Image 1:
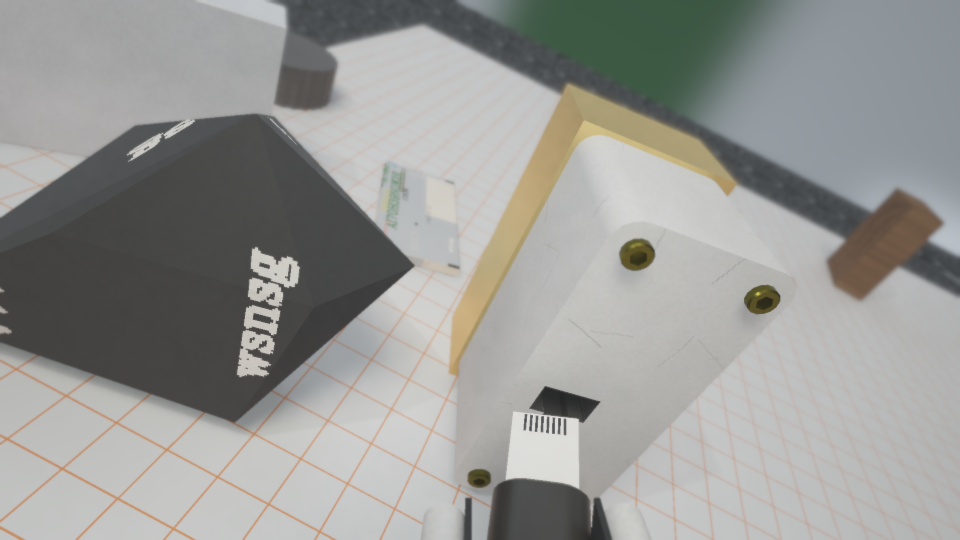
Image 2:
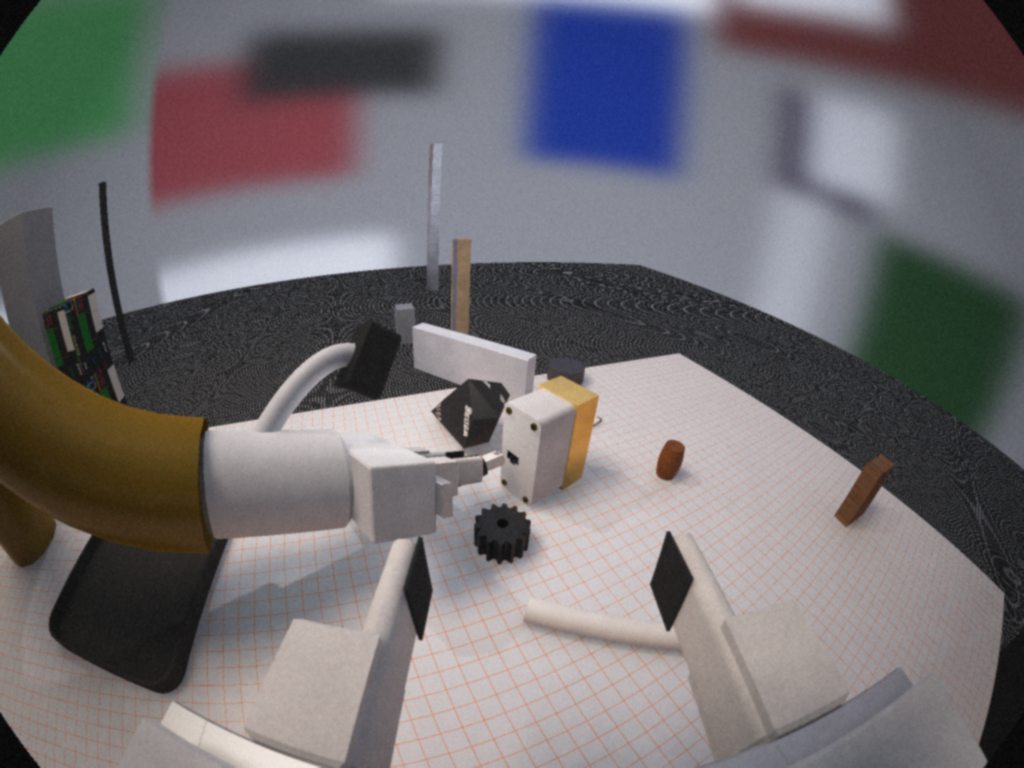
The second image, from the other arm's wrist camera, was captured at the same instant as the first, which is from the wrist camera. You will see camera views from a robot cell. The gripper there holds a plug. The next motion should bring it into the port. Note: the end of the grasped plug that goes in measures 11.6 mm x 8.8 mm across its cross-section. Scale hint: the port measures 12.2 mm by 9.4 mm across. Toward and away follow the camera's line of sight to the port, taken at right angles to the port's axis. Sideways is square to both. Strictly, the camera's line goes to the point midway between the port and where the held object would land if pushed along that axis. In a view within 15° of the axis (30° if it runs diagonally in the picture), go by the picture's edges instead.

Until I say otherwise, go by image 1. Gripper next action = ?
Swing the plug's back end 8° right, pivoting on its tip. Turn it 22° clockwise, as seen from its back end. Shift the plug 0.0044 m right and 0.0035 m away from the camera. Then slide it straight in.
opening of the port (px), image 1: (564,405)
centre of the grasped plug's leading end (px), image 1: (544,425)
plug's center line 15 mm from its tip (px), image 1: (540,503)
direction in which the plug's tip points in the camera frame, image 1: [0.14, -0.59, 0.79]
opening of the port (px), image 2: (512,457)
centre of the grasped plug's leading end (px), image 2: (500,456)
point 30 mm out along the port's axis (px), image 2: (479,474)
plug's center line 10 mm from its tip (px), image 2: (488,461)
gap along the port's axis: 0.0069 m
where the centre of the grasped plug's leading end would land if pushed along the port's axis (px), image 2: (507,453)
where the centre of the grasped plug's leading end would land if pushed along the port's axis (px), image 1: (540,395)
